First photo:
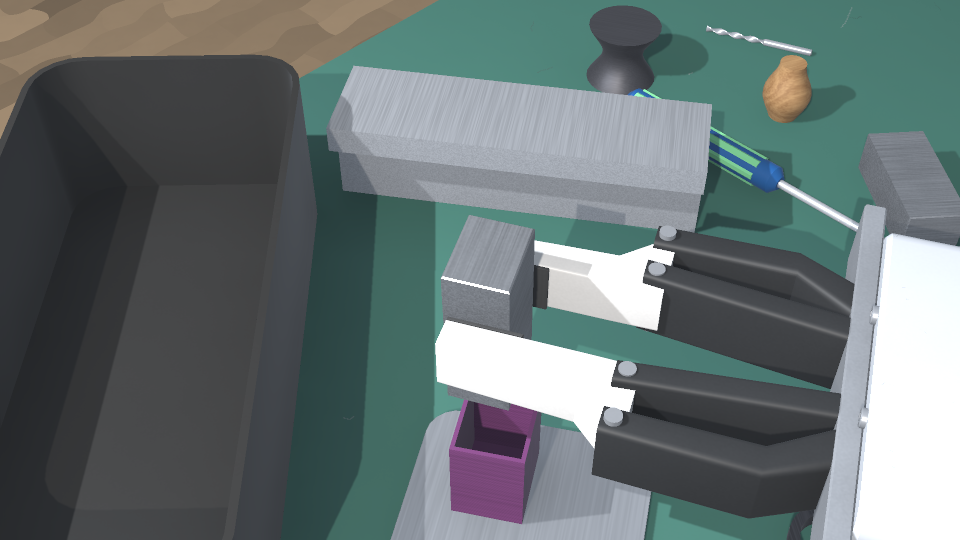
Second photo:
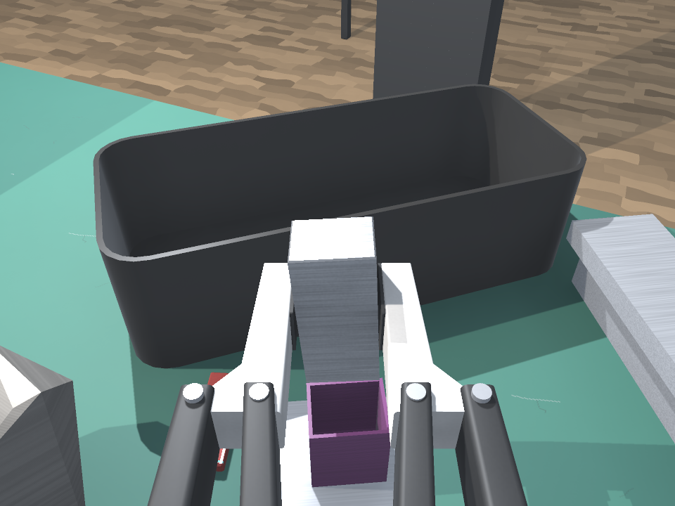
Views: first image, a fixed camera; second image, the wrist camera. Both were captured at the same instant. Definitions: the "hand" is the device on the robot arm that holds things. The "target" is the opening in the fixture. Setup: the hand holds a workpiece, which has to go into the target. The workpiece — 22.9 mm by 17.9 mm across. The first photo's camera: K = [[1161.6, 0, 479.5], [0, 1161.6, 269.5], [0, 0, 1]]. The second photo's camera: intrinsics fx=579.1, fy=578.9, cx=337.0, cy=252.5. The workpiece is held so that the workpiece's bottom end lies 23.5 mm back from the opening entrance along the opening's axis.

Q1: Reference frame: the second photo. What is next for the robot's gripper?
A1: Tilt the workpiece's top 4° to the right, pivoting on its tip. Twist it 5° anticlockwise, as seen from its top. Shift the workpiece 2 mm to the right and 2 mm toward the viewer. Then push it straight in.

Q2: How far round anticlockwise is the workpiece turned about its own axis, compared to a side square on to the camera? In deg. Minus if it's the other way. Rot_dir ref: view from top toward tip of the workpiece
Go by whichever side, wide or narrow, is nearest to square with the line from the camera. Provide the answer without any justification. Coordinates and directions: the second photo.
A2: -4
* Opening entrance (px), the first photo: (496, 419)
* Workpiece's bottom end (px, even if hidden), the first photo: (490, 372)
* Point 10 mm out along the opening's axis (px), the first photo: (497, 398)
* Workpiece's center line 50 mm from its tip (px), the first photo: (488, 255)
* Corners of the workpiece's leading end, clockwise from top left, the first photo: (473, 336), (529, 349), (507, 409), (449, 395)
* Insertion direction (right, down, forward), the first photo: [0.00, 0.70, 0.71]
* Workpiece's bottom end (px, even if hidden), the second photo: (342, 359)
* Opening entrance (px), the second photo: (347, 406)
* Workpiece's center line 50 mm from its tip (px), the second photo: (332, 241)
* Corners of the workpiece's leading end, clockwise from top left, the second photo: (310, 341), (375, 338), (378, 379), (308, 382)
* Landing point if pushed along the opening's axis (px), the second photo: (342, 402)
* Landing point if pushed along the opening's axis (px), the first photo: (489, 422)
